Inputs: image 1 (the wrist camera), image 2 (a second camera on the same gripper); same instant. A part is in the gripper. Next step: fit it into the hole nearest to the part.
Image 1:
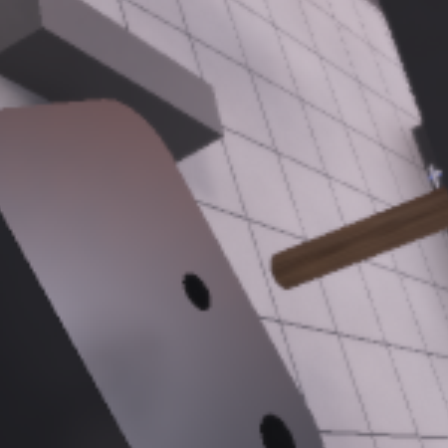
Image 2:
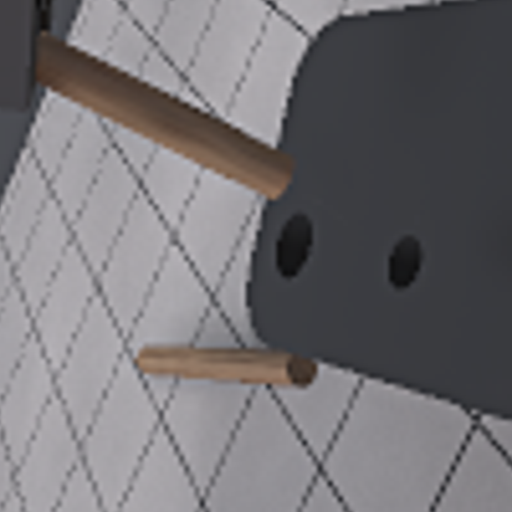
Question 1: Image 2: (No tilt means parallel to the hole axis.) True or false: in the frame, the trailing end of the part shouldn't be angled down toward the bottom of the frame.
False
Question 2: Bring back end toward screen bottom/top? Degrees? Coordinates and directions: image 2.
Toward screen bottom, 10°
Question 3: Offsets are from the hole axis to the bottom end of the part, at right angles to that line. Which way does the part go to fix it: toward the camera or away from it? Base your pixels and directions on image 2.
Toward the camera, 4 mm.
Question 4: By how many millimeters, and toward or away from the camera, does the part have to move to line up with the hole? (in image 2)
4 mm toward the camera.
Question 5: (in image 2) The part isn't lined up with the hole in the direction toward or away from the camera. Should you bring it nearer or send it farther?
Nearer
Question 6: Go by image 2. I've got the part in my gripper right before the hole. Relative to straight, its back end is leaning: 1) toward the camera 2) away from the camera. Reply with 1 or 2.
2
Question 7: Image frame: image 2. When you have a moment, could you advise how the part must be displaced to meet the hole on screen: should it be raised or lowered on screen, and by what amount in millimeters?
Lowered, 5 mm
